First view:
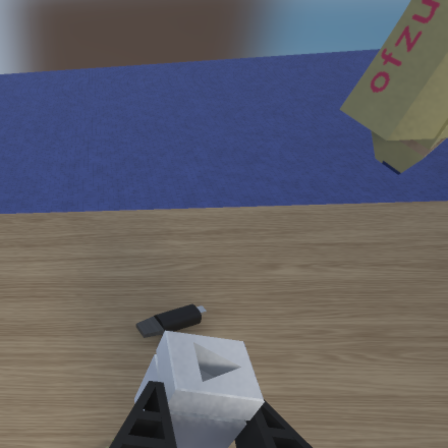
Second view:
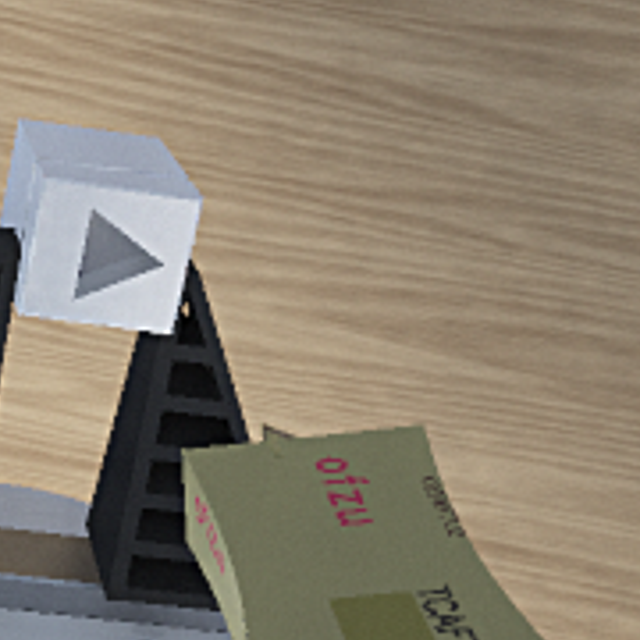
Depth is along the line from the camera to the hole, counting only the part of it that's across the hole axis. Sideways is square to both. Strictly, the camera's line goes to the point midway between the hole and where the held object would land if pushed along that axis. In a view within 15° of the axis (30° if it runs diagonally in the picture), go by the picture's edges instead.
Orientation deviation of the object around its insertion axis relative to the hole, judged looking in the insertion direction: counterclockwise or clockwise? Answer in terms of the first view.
counterclockwise
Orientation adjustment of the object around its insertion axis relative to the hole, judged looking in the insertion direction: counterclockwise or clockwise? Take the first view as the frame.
clockwise
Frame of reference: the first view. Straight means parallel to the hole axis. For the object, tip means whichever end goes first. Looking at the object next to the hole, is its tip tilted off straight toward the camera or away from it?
Its tip is tilted off away from the camera.
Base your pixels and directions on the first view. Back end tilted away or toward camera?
toward
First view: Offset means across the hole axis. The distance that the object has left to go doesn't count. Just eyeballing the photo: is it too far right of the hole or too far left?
It's too far right.
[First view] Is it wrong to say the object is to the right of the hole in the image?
No
